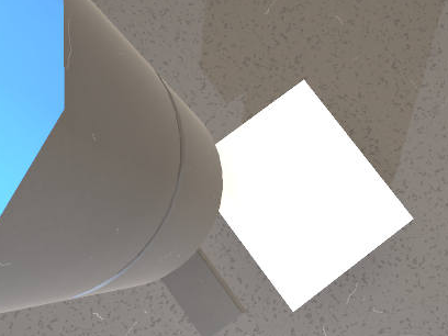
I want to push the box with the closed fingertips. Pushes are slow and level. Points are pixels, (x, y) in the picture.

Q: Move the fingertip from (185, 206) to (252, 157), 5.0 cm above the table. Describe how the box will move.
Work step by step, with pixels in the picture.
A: In the picture, it goes mostly right.
The center of mass is at (303, 204).
The push's line passes above the center of mass.
Pushing right, above the center of mass, turns it clockwise.
Answer: It slides, and turns clockwise by about 25° (seen from above).
